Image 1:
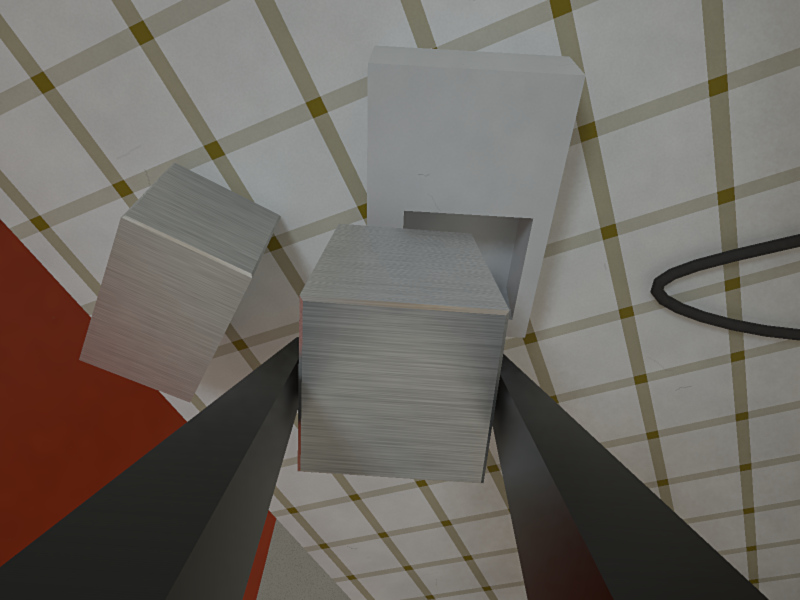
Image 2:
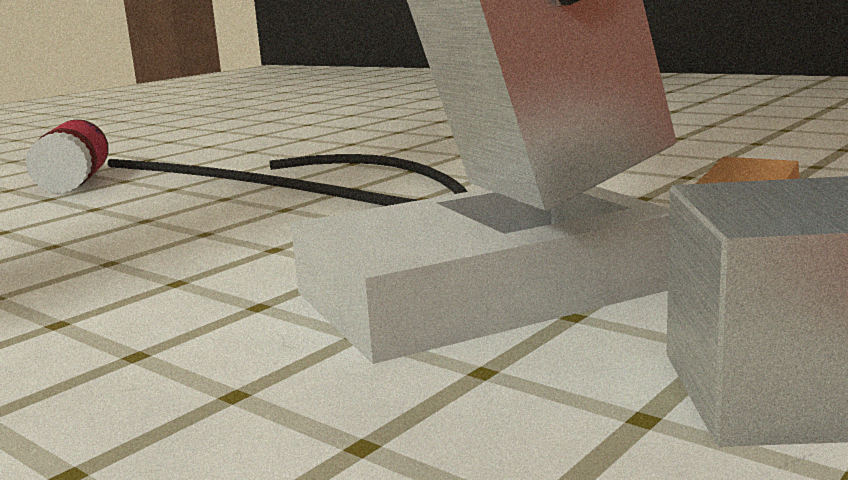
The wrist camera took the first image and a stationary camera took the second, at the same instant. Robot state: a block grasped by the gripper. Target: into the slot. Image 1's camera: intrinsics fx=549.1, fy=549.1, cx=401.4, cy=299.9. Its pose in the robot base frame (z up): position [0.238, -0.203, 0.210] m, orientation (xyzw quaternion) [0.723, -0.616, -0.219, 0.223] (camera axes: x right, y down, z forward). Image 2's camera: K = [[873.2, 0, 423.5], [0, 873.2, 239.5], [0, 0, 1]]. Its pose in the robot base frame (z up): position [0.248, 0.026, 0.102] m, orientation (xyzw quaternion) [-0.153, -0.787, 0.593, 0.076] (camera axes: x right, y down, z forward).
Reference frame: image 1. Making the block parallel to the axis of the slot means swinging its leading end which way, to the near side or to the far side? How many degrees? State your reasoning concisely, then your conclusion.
If it were straight, the block would be seen about 35° from end-on
It's seen about 19° from end-on
Its rear end leans 35 - 19 = 16° to the near side, so its leading end points to the far side
Answer: near side, 16°

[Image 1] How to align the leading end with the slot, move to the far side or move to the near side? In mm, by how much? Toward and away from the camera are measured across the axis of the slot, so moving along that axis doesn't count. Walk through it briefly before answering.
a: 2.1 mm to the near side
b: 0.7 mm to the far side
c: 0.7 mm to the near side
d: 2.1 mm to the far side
Image 1: leading end at [400, 290], slot at [461, 268]
Image 2: leading end at [568, 166], slot at [529, 205]
Let g be the gap along the axis, d the offset away from image 1's camera, and s the offset to the right in image 1
s ≈ -23.7 mm
In image 1 it looks 6.1 mm out along the axis: 0.55 g + 0.83 d + 0.08 s = 6.1
In image 2 it looks 11.9 mm out along the axis: 0.97 g + 0.15 d + 0.21 s = 11.9
Solving: g = 17.7 mm, d = -2.1 mm
Answer: d

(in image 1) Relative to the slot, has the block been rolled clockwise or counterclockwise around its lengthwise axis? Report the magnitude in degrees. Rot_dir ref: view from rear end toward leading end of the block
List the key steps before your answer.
Across its leading end, its midline runs from [339, 286] to [461, 294]
Matched to the slot, that would run from [339, 287] to [461, 293]
So it's rolled about 1° clockwise
Answer: clockwise, 1°

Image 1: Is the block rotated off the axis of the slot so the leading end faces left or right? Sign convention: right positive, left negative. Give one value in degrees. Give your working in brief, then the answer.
Leading end at [400, 290]
50 mm back along its center line: [398, 346]
If it were straight, that would be at [392, 386]
The difference has a component of 7.7 px right
At about 3.39 px/mm, that's 7.7 / 3.39 = 2.3 mm
Its rear end leans asin(2.3 / 50) = 3° that way, so its leading end points left
Answer: -3

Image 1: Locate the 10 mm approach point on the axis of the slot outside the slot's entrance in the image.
[462, 282]

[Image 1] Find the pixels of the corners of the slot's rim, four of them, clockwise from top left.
[403, 210], [533, 218], [512, 319], [398, 312]

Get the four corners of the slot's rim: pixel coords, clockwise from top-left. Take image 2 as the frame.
[435, 202], [550, 182], [631, 208], [504, 233]

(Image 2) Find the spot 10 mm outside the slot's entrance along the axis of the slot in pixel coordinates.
[528, 176]

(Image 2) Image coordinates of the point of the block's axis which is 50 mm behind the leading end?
[522, 11]

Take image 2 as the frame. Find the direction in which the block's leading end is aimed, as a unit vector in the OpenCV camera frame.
[0.33, 0.87, 0.36]

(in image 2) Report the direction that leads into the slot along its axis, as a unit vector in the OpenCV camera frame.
[0.06, 0.96, 0.29]

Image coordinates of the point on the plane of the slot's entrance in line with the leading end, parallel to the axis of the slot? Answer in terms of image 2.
[569, 220]

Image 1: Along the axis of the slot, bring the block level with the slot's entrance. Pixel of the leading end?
[402, 265]
